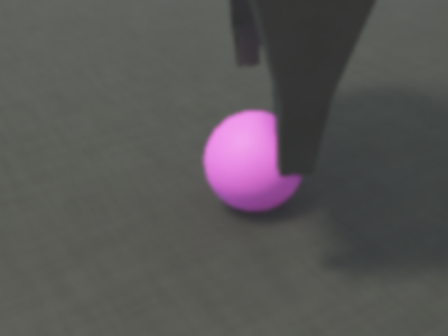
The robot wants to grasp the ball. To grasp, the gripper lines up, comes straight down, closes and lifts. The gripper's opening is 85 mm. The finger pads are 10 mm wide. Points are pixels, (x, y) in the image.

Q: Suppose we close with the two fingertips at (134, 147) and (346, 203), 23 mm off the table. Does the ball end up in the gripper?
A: No
